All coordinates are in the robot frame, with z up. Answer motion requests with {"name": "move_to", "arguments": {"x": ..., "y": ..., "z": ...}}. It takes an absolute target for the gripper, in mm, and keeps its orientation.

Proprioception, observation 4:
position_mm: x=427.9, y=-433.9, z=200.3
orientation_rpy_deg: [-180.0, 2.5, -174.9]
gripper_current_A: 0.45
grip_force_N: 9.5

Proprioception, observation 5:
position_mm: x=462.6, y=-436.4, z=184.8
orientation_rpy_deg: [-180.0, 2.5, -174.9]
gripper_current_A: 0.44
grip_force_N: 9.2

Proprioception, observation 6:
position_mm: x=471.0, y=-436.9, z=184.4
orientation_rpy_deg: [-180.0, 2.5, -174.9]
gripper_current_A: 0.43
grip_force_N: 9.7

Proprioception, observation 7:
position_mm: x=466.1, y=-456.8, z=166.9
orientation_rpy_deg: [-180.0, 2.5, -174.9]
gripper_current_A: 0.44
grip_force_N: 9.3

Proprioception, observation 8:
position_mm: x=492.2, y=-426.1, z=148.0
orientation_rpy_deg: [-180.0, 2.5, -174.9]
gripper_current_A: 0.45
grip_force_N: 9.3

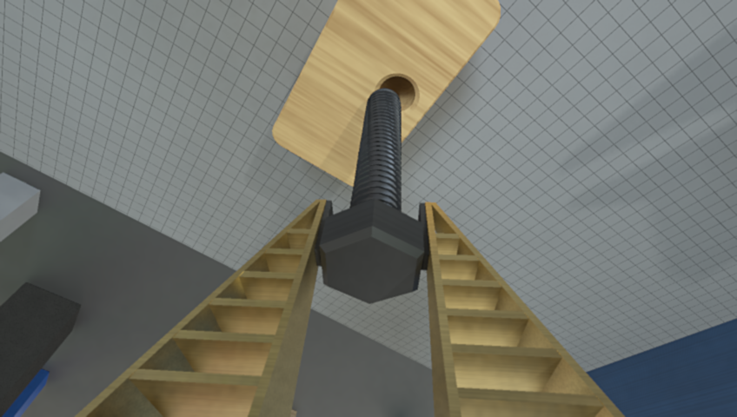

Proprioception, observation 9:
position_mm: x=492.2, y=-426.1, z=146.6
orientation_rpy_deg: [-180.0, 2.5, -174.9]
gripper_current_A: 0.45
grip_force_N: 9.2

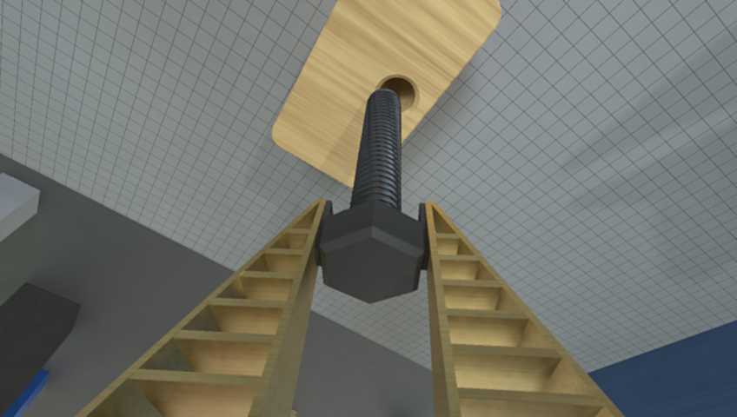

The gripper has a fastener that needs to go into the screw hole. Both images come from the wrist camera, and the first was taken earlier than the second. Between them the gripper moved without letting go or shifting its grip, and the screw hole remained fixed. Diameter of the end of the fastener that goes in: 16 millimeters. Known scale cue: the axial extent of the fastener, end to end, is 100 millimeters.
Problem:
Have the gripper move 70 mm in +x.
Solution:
{"name": "move_to", "arguments": {"x": 562.2, "y": -426.1, "z": 146.6}}
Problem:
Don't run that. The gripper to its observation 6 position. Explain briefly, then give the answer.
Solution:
Now at x=492.2, y=-426.1, z=146.6
Move by x=-21.2, y=-10.8, z=37.8
x: 492.2 - 21.2 = 471.0
y: -426.1 - 10.8 = -436.9
z: 146.6 + 37.8 = 184.4
So: {"name": "move_to", "arguments": {"x": 471.0, "y": -436.9, "z": 184.4}}
